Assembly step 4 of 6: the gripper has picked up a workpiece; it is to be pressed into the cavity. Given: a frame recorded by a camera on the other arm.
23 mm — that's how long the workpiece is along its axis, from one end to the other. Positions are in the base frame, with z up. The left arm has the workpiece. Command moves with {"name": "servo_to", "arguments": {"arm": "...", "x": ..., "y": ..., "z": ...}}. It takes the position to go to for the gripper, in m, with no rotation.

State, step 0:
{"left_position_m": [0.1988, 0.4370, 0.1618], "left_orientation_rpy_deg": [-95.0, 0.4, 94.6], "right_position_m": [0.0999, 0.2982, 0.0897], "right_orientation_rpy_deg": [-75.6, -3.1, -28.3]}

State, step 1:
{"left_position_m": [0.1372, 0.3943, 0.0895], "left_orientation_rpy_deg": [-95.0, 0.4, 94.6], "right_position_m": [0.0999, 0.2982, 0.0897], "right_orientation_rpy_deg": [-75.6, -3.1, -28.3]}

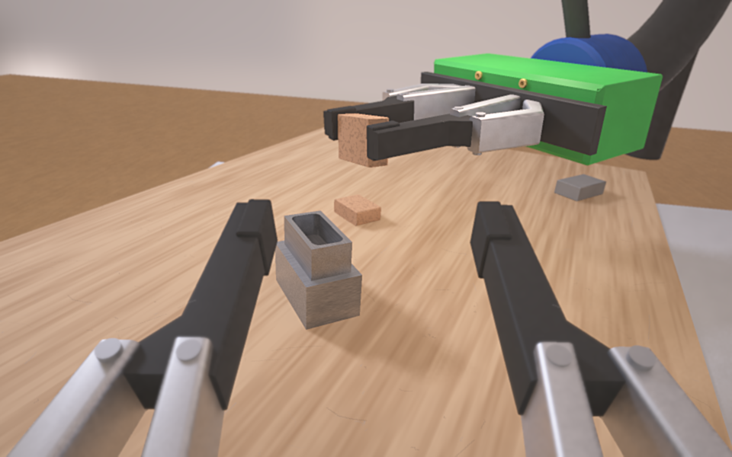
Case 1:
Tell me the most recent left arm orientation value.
[-95.0, 0.4, 94.6]

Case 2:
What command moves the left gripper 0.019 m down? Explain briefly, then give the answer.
Now at [0.1372, 0.3943, 0.0895]
Move by [0.0000, 0.0000, -0.0190]
x: 0.1372 + 0.0000 = 0.1372
y: 0.3943 + 0.0000 = 0.3943
z: 0.0895 - 0.0190 = 0.0705
Answer: {"name": "servo_to", "arguments": {"arm": "left", "x": 0.1372, "y": 0.3943, "z": 0.0705}}

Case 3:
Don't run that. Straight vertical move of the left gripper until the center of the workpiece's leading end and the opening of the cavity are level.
{"name": "servo_to", "arguments": {"arm": "left", "x": 0.1372, "y": 0.3943, "z": 0.0565}}
